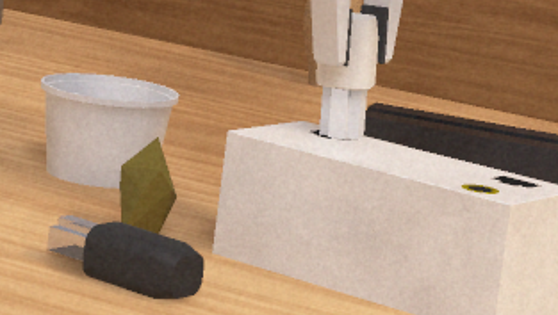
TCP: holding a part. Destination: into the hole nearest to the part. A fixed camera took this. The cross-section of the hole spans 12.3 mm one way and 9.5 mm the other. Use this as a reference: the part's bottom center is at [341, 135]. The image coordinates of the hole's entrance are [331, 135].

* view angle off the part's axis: 78°
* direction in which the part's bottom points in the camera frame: [-0.07, 0.99, 0.15]
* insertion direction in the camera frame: [-0.12, 0.98, 0.12]

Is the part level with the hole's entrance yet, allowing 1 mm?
yes
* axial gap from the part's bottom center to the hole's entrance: 0 mm
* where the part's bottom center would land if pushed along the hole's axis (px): [341, 137]

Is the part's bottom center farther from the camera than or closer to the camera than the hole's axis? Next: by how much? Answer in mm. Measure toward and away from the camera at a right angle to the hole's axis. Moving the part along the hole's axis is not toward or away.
Can't tell exactly from this view: somewhere between 5 mm closer and 7 mm farther. A closer look or another angle would help.

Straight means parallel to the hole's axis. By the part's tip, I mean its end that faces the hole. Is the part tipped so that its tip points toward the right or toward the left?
Its tip points toward the right.

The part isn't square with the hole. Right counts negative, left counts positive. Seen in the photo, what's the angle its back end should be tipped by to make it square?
-3°
